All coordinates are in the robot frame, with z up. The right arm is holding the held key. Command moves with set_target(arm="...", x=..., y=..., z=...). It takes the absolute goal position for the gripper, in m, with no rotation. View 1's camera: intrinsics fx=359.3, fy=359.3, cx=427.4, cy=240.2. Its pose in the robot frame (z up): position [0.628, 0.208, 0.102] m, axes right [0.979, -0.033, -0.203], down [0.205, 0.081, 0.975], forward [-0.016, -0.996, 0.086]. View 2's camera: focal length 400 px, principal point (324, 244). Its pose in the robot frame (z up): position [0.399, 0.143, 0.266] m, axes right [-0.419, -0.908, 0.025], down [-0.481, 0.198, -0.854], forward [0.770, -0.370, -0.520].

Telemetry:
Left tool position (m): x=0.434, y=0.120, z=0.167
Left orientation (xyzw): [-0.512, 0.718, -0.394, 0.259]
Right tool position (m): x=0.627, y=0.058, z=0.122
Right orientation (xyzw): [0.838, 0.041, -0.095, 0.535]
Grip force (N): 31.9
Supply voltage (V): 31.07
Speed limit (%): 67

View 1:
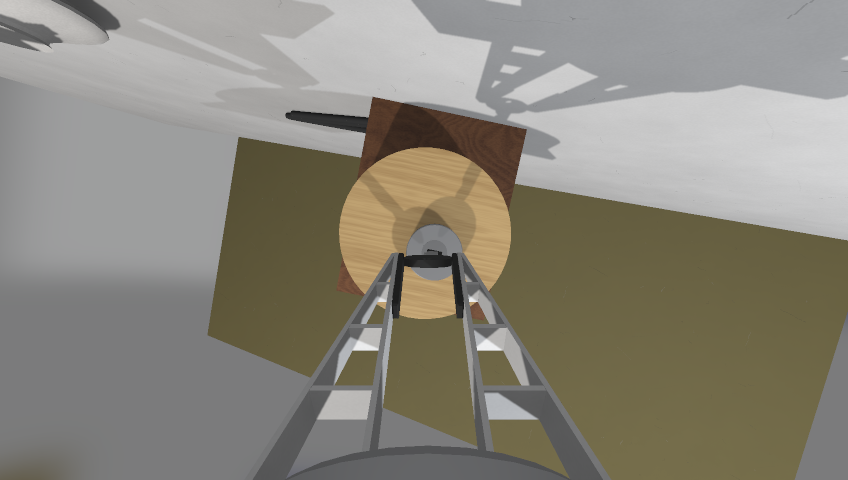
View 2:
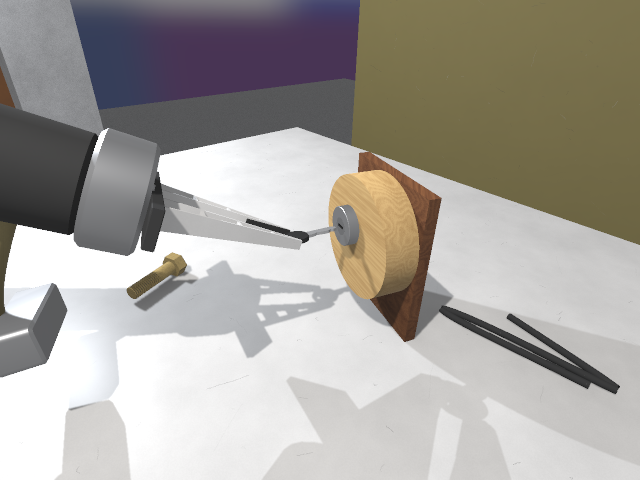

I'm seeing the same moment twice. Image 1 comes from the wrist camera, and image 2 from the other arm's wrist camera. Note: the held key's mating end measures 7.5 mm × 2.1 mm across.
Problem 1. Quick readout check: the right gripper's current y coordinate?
0.058 m
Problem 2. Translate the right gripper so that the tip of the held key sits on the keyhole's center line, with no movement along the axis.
set_target(arm="right", x=0.629, y=0.058, z=0.122)
